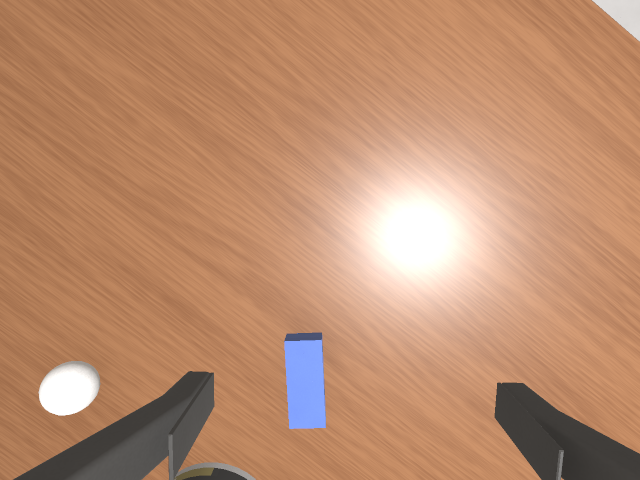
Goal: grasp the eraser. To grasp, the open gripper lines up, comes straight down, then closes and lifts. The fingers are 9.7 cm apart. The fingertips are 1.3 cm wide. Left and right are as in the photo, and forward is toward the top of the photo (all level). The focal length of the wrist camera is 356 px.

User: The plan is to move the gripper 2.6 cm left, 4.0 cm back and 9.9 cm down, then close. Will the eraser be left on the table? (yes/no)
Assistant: no

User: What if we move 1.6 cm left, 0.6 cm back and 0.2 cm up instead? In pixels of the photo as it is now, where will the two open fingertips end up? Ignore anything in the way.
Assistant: (168, 409) and (450, 420)
